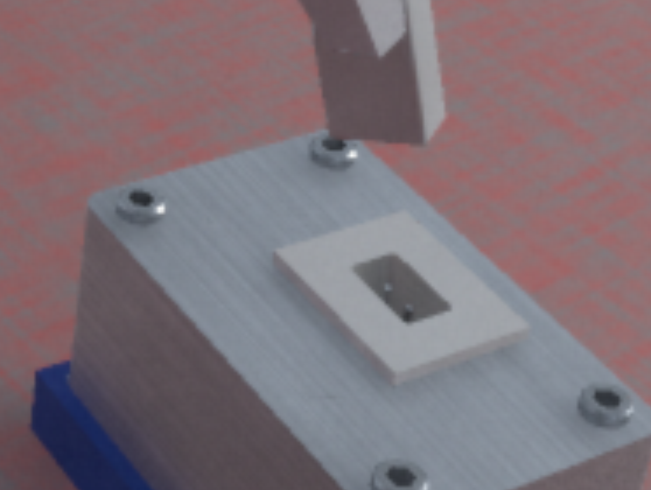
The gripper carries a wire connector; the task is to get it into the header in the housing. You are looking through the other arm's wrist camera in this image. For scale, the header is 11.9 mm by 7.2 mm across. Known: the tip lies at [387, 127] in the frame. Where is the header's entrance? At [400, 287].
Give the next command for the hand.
Tilt the wire connector's top 17.3° right and 3.0° to the near side, pivoting on its tip. Twist it 32.7° clockwise, as seen from its top. Shift the wire connector 5.1 mm right and 11.5 mm to the far side. Then guide it straight in.
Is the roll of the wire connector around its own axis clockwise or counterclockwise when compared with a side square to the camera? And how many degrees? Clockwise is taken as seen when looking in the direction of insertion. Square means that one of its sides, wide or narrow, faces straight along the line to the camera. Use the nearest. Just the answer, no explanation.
24.7° clockwise
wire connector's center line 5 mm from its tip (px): [381, 87]
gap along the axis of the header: 29.6 mm
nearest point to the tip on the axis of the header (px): [444, 82]
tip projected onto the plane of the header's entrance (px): [345, 337]
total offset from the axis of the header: 12.6 mm
